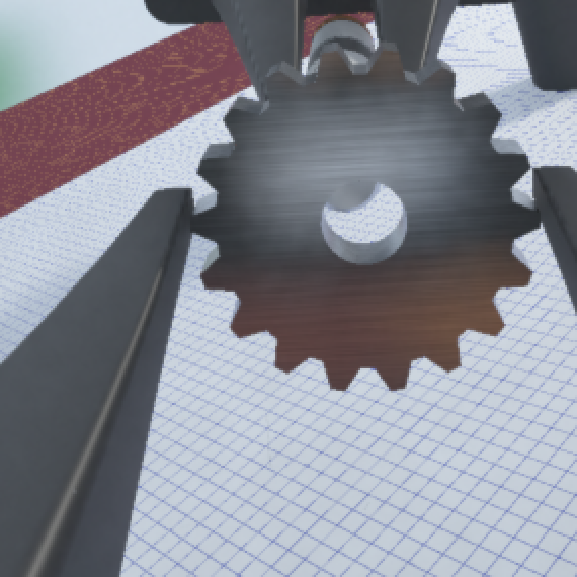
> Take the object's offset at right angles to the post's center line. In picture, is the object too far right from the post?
Yes

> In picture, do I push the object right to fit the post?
No

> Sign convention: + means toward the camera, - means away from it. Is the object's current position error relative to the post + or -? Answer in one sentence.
The error is -.

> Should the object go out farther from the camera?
No
